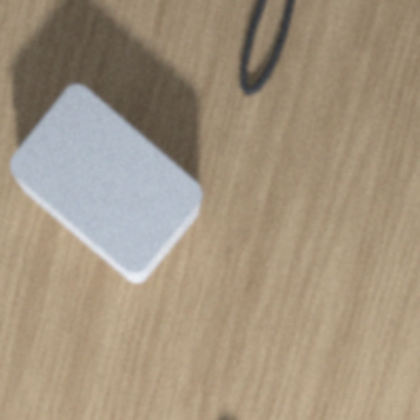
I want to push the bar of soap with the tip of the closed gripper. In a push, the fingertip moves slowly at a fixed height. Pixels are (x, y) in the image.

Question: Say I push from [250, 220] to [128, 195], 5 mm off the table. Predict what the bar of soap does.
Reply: It slides along with almost no turn.
